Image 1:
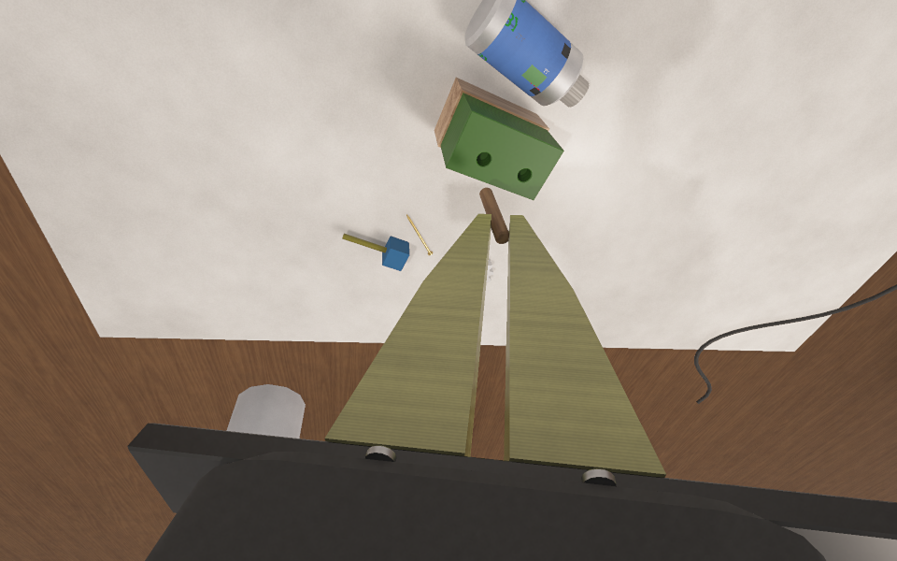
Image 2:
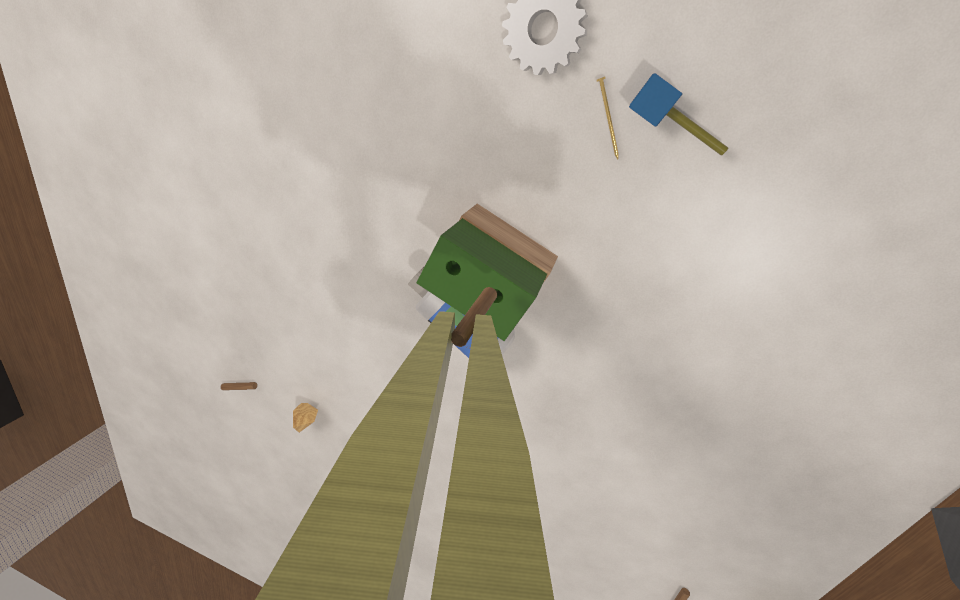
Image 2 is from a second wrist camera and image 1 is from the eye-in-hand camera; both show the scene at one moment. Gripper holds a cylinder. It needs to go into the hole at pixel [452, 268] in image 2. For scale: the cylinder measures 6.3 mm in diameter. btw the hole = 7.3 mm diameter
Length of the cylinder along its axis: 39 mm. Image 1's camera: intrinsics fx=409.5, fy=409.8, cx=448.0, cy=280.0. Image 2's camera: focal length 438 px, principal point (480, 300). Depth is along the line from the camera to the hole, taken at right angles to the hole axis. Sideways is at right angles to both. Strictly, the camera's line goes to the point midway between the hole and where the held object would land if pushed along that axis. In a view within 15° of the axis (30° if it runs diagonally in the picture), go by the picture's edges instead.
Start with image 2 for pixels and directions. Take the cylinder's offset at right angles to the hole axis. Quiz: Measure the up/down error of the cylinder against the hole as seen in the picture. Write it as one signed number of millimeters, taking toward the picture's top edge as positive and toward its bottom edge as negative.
-2.0 mm
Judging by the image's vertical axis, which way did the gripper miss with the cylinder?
Down
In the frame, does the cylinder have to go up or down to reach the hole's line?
It has to go up in the frame.
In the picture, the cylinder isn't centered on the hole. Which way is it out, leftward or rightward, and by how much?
Rightward, 23.1 mm
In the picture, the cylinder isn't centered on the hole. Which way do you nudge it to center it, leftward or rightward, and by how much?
Leftward, 23.1 mm
